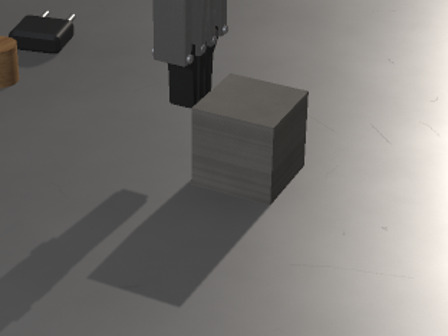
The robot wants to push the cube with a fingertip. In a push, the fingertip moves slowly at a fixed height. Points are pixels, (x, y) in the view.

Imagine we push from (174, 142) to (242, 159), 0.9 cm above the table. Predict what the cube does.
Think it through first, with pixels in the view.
In the view, it goes mostly right.
The center of mass is at (249, 137). Projected to the push's height, it's at (249, 161).
The push's line passes through the center of mass.
Pushing right, through the center of mass, slides it with almost no turn.
Answer: It slides along with almost no turn.
